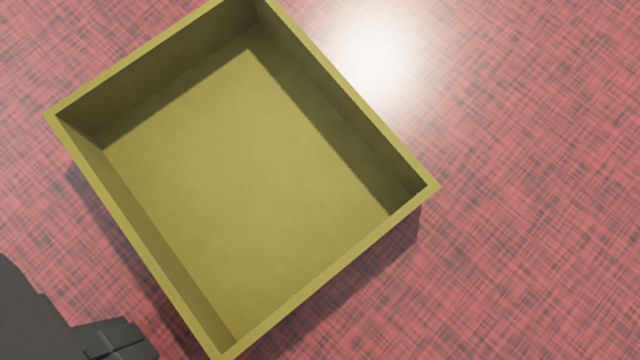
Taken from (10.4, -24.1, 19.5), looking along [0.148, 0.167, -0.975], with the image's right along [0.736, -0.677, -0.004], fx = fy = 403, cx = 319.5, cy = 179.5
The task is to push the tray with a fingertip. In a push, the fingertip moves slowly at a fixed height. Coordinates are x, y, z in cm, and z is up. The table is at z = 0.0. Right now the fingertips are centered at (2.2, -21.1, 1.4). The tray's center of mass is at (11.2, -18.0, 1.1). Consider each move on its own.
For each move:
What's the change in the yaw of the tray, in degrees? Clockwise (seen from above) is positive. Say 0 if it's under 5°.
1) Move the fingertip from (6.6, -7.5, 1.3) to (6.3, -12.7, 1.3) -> -12
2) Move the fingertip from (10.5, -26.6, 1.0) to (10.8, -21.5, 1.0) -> 0
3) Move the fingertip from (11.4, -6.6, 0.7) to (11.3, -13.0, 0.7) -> 0
